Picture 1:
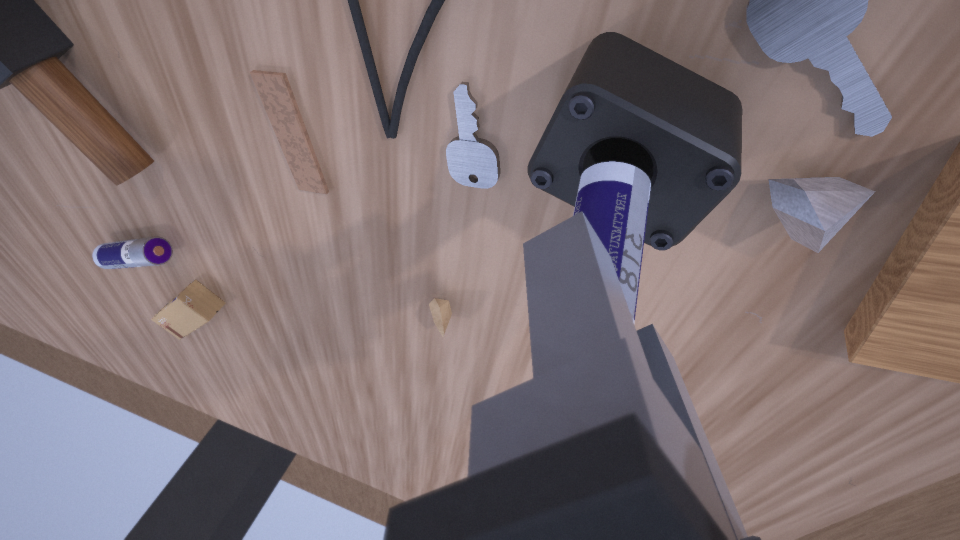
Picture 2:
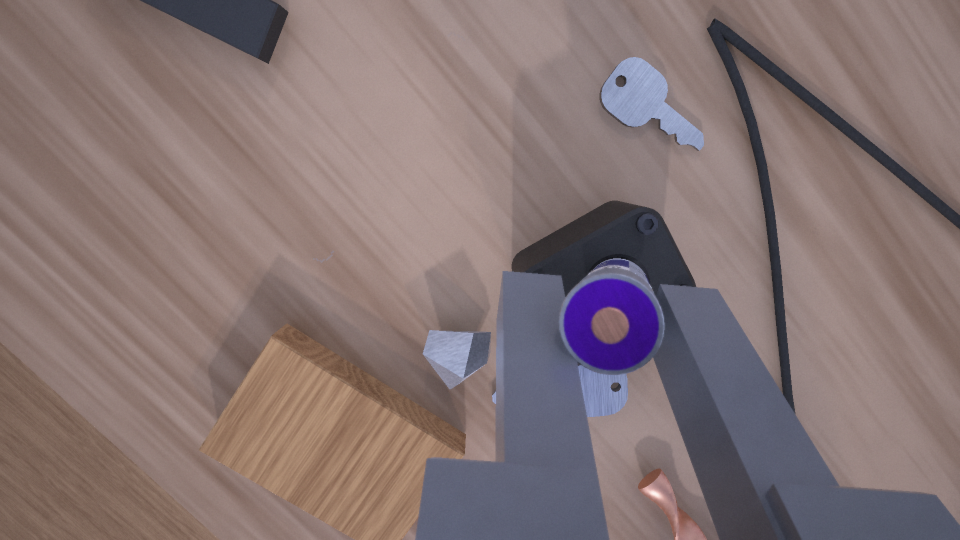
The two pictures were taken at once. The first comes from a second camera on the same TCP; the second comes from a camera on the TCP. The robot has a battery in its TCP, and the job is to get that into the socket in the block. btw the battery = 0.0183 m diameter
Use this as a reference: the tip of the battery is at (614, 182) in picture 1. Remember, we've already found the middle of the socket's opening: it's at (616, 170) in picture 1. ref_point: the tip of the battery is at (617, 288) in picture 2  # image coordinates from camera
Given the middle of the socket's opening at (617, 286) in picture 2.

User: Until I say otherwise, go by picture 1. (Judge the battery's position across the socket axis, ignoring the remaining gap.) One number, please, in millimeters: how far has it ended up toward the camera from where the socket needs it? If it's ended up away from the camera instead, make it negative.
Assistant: -1 mm
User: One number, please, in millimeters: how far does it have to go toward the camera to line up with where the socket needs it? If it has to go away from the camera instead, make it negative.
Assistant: +1 mm
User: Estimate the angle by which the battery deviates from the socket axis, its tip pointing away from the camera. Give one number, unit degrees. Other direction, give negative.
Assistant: -17
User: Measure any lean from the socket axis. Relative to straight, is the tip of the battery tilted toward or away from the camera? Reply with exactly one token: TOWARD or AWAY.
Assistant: TOWARD
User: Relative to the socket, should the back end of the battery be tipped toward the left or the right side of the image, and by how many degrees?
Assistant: Toward the left side, 6 degrees
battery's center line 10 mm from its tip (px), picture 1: (609, 214)
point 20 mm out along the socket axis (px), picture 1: (602, 216)
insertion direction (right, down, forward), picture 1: [0.34, -0.68, 0.65]
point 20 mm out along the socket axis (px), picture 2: (637, 303)
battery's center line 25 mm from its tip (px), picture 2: (615, 298)
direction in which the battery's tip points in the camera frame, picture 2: [0.27, -0.05, 0.96]
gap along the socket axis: 4 mm
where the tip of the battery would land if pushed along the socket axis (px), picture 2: (613, 285)
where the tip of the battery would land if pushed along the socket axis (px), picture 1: (617, 174)
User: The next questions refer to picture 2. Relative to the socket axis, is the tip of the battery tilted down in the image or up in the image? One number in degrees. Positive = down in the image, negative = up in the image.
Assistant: 7
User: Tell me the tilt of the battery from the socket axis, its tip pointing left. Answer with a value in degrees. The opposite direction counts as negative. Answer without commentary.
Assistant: -16
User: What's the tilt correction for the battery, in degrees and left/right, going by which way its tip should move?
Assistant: 16° left
